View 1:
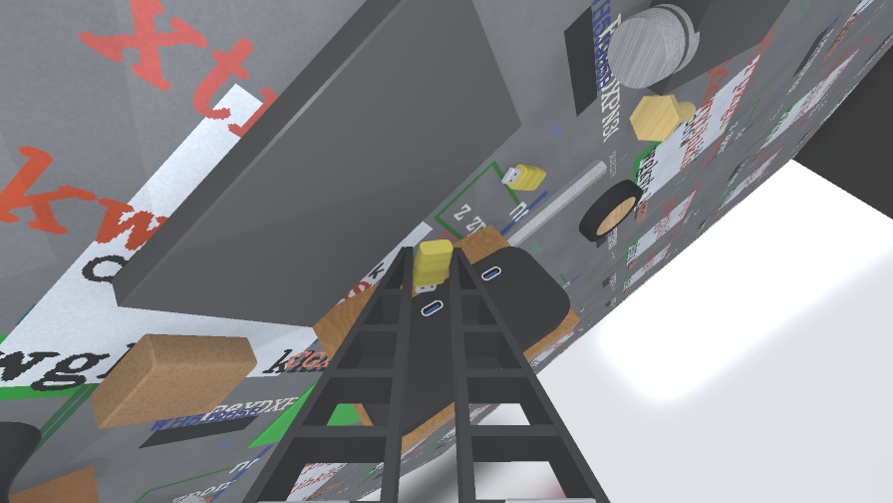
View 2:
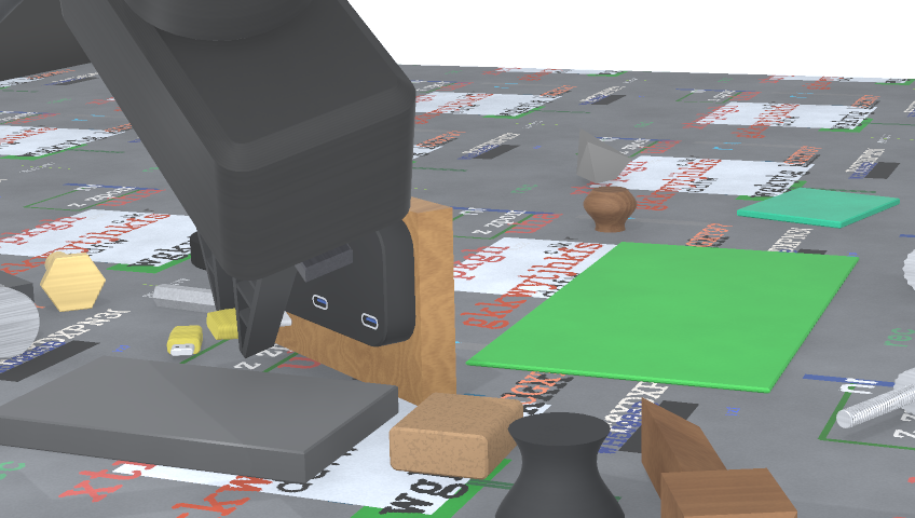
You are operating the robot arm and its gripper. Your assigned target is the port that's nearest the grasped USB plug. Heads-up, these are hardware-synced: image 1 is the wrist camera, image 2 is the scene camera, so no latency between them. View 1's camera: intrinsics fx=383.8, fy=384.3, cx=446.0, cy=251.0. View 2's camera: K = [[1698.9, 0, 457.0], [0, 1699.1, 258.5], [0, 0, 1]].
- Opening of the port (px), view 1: [432, 308]
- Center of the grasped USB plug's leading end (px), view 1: [425, 289]
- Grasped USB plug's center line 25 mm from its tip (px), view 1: [435, 249]
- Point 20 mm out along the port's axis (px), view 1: [434, 283]
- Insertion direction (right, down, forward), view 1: [-0.07, 0.58, 0.81]
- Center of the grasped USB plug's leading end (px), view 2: [287, 317]
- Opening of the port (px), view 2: [320, 302]
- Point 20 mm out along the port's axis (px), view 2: [268, 311]
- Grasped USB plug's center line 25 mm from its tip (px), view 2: [216, 325]
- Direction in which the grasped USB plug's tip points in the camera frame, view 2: [0.88, -0.10, 0.46]
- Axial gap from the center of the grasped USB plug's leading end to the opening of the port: 14 mm
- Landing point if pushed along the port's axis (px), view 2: [323, 310]
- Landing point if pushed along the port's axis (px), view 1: [424, 306]
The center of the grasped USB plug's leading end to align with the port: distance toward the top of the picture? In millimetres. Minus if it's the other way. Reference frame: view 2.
3
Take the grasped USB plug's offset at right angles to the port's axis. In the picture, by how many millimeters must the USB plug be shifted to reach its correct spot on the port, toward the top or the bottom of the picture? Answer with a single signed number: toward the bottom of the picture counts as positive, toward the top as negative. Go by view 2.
-3 mm
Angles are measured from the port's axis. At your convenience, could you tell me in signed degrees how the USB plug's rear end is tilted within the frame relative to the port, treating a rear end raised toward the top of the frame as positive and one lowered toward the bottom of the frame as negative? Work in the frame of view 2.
+4°
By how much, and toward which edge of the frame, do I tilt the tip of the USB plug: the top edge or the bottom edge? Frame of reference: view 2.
4° toward the top edge
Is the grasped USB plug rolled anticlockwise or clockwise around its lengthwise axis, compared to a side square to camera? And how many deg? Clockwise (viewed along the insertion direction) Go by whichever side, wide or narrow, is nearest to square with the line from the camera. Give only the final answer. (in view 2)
Clockwise, 34 degrees
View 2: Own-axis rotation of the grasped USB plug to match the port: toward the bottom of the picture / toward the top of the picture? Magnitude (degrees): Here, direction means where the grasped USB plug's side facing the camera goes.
Up, 18 degrees
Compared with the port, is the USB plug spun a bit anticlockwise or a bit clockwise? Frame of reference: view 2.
clockwise
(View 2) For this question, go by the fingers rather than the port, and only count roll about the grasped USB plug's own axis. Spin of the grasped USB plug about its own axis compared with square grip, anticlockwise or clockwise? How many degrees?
Anticlockwise, 16 degrees
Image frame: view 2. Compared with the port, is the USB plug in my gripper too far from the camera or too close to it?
It's too close to the camera.
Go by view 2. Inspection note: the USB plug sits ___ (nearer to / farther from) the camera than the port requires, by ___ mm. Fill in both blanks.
Nearer to, 1 mm
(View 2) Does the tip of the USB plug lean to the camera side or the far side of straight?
It leans to the camera side, by 6°.
